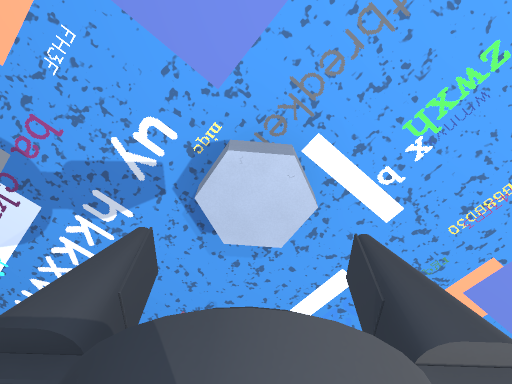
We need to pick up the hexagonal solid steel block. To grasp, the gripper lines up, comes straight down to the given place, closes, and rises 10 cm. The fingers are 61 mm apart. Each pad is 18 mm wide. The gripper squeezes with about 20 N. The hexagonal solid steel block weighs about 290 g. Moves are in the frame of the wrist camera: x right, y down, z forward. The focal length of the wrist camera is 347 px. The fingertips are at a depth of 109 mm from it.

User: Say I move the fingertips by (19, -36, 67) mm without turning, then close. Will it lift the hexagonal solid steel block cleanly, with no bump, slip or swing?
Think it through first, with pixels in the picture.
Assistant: Open fingertips: (231, 157) and (352, 161)
Their height above the table: 4 mm
Way in: a finger hits the hexagonal solid steel block at (229, 181).
Answer: No

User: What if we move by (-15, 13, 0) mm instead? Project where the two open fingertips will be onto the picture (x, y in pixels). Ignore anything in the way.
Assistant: (108, 290) and (303, 296)

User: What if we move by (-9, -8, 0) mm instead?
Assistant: (125, 224) and (320, 230)

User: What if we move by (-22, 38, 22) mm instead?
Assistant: (114, 340) and (276, 345)

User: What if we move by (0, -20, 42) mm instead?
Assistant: (183, 188) and (323, 192)
